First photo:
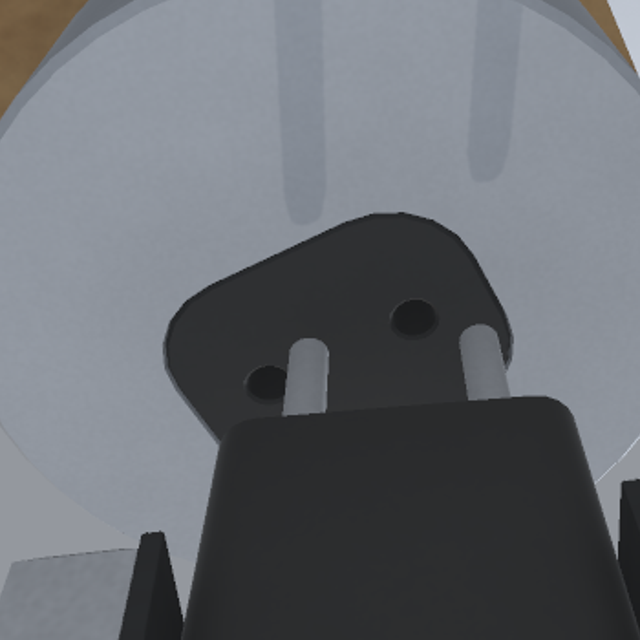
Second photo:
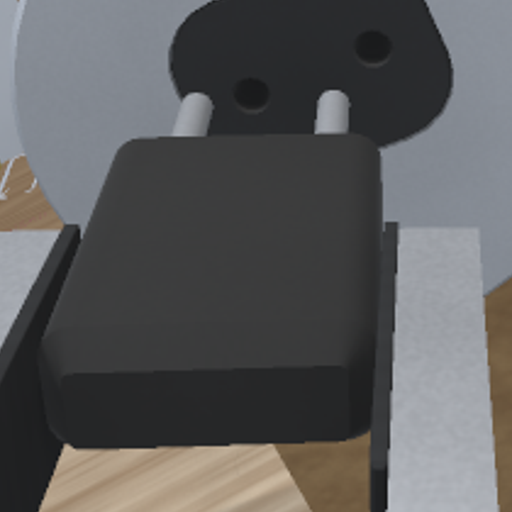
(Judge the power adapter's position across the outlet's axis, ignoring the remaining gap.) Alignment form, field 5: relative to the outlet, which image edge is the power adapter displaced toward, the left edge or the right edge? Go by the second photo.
Left edge
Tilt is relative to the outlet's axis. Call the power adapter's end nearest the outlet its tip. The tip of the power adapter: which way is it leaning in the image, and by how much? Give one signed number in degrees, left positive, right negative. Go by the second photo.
2°
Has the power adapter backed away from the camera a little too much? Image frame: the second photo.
Yes
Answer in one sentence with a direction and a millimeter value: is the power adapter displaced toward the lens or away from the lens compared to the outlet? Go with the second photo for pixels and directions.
It is displaced 4 mm away from the lens.
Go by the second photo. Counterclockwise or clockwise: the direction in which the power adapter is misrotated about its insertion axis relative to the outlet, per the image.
clockwise
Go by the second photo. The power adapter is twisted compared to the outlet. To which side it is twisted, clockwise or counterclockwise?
Clockwise
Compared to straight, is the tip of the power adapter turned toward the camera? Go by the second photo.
Yes
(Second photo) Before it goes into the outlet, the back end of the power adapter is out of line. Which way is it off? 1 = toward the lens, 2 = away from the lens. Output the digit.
2
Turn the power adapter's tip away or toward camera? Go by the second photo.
away
